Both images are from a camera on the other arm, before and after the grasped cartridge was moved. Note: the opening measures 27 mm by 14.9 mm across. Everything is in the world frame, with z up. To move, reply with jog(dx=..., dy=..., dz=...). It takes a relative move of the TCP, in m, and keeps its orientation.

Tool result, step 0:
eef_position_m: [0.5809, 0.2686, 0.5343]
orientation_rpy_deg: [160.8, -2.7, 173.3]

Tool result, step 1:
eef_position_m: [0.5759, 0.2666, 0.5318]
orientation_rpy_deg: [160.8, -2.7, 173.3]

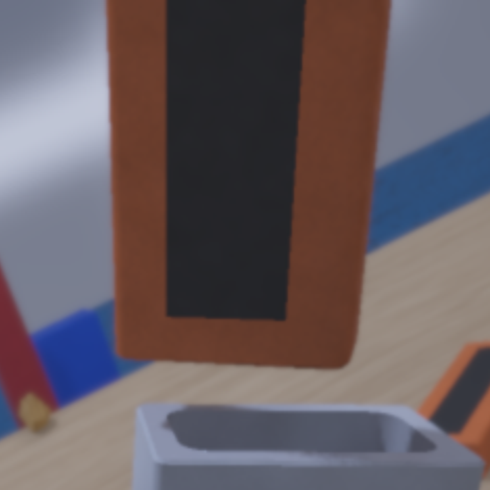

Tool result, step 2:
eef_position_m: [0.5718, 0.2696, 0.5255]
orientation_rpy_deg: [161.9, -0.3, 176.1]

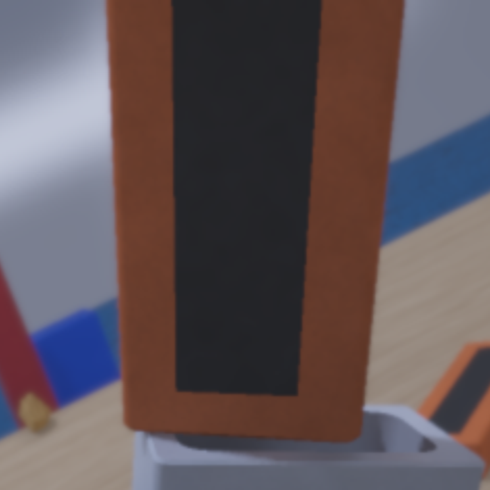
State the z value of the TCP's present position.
0.5255
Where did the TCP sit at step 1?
[0.5759, 0.2666, 0.5318]
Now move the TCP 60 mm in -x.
jog(dx=-0.0600, dy=0.0000, dz=0.0000)
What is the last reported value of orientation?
[161.9, -0.3, 176.1]
